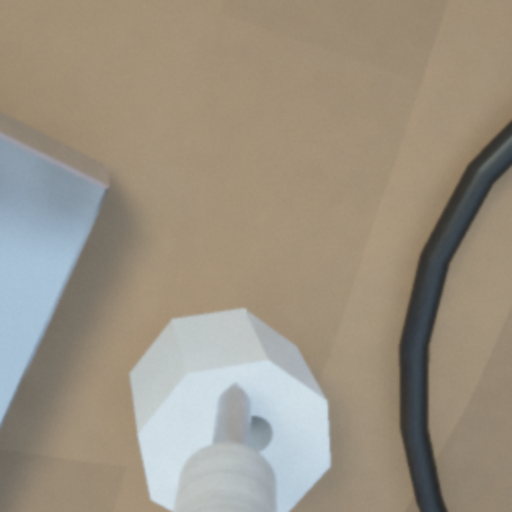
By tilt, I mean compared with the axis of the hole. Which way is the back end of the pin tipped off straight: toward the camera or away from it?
The back end is tipped toward the camera.

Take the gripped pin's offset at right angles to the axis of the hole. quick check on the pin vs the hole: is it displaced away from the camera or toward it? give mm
toward the camera, 12.8 mm

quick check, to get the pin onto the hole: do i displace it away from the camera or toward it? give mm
away from the camera, 12.8 mm

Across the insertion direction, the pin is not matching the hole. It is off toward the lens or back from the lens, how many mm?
Toward the lens, 12.8 mm.

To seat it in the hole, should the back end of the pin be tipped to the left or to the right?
right

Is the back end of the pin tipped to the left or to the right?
left

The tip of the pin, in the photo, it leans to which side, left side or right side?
right
